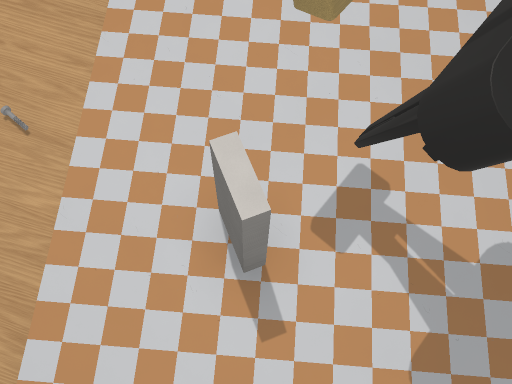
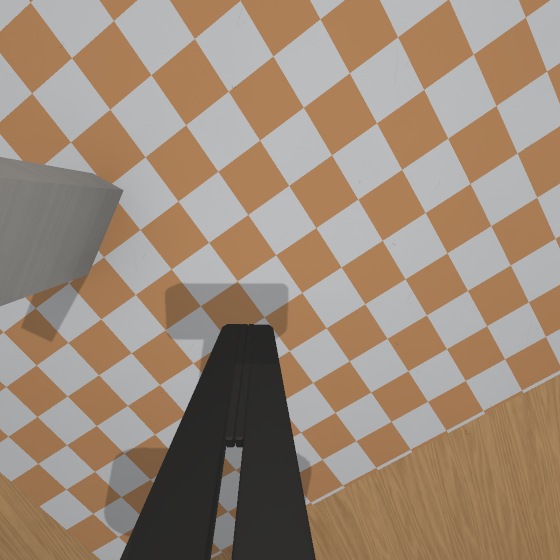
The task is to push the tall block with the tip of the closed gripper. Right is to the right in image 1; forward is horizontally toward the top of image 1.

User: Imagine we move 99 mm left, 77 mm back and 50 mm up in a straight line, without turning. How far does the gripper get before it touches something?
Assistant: About 88 mm
